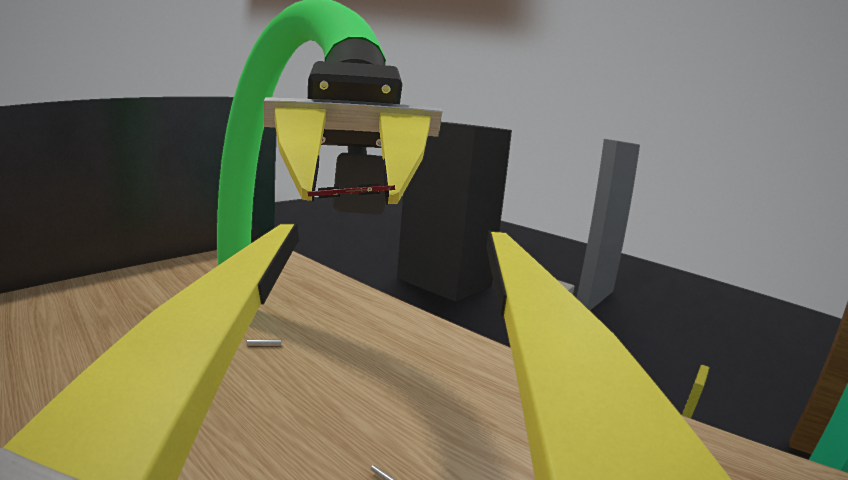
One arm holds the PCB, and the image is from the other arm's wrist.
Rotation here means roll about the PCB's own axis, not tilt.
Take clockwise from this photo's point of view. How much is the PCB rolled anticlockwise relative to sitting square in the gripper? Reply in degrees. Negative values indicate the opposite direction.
+6.9
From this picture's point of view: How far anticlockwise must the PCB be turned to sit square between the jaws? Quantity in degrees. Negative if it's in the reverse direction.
-6.9
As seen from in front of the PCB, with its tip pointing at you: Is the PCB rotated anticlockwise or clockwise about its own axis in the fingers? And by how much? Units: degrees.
6.9 degrees anticlockwise
